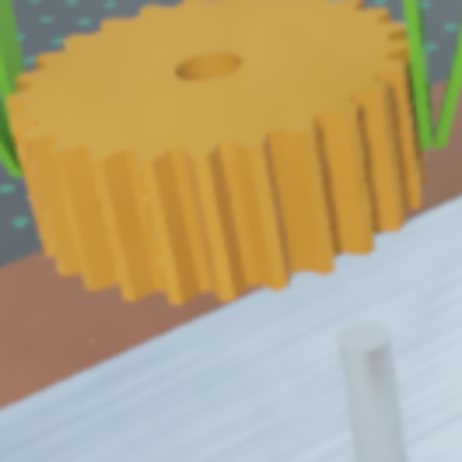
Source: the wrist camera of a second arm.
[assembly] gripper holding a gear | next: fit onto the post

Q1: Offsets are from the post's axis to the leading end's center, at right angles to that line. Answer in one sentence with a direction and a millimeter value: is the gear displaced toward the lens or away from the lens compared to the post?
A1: It is displaced 3.3 mm away from the lens.
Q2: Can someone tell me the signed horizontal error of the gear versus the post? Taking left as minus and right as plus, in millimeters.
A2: -14.8 mm
